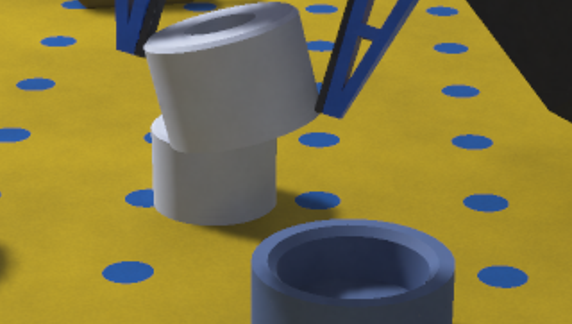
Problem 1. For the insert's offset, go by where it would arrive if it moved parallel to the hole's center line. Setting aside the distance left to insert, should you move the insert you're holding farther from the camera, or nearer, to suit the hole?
Nearer
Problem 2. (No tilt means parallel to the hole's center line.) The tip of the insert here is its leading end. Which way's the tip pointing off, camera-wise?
Toward the camera.
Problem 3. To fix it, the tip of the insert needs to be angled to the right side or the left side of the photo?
It needs to be angled to the left side.
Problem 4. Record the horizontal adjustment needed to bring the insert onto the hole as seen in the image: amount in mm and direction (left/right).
20.4 mm right
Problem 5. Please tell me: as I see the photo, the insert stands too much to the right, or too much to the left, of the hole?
Too much to the left
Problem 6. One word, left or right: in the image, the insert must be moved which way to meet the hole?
right
